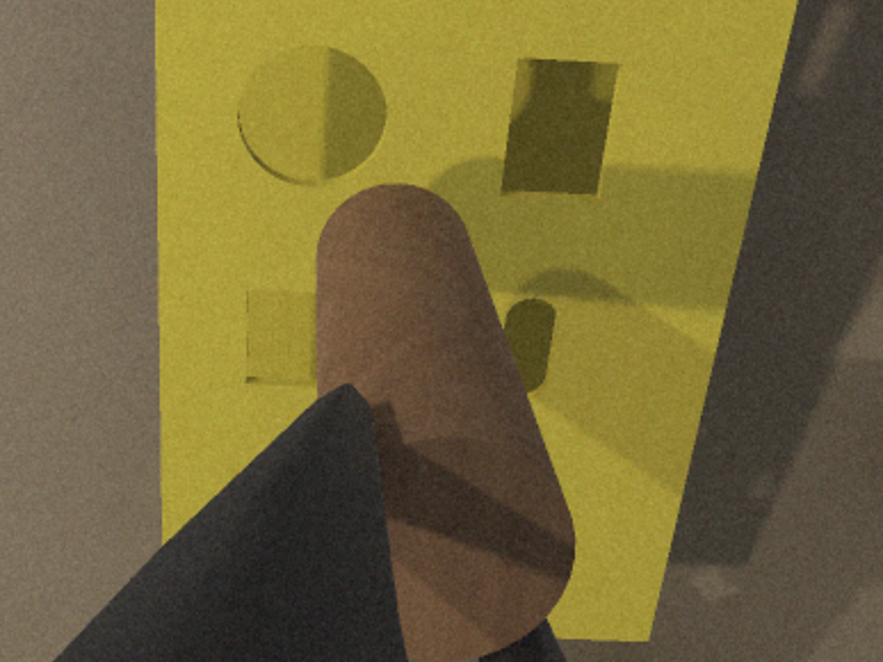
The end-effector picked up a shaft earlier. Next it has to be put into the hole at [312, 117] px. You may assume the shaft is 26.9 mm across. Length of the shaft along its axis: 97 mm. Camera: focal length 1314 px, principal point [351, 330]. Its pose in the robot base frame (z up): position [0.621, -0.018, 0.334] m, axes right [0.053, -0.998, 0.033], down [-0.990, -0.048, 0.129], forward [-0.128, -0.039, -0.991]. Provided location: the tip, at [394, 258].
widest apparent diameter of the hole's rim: 149 px
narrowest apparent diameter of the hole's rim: 140 px
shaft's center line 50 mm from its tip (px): [414, 374]
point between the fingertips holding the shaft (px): [428, 499]
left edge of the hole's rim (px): [237, 119]
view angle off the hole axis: 21 deg
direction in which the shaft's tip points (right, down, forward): [-0.03, -0.37, 0.93]
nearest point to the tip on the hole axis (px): [310, 170]
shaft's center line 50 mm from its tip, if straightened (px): [407, 421]
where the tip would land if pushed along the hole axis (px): [389, 200]

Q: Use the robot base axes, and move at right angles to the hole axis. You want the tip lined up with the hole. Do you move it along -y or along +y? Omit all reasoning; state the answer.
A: +y

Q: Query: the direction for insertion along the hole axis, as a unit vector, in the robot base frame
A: [0.39, 0.00, -0.92]

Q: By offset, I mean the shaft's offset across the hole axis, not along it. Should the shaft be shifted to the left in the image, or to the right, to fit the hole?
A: It should be shifted to the left.

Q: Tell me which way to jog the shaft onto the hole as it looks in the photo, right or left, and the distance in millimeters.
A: Left, 14 millimeters

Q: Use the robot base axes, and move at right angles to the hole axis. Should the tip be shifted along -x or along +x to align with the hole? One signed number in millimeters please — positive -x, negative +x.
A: -14

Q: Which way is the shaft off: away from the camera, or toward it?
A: away

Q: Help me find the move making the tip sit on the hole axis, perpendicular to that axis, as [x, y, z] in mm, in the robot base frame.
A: [14.4, 15.2, 6.0]

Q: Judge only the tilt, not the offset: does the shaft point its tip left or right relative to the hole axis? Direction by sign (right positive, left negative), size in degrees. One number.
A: -1

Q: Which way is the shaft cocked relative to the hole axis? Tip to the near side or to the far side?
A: far side

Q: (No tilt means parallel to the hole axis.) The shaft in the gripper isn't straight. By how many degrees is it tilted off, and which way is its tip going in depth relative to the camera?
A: 8°, tip away from the camera
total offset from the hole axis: 22 mm
